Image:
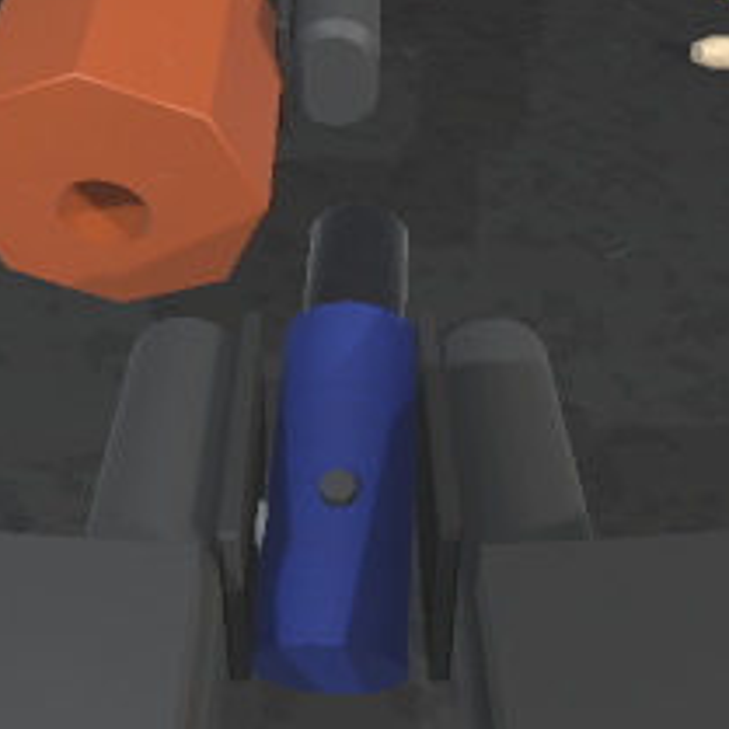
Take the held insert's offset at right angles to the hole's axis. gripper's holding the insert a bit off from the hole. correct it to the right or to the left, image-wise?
to the left
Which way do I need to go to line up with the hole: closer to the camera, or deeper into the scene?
Deeper into the scene.
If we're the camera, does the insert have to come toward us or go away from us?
away from us
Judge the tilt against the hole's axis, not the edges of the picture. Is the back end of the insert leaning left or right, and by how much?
Left, 2°
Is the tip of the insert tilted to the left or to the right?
The tip is tilted to the right.
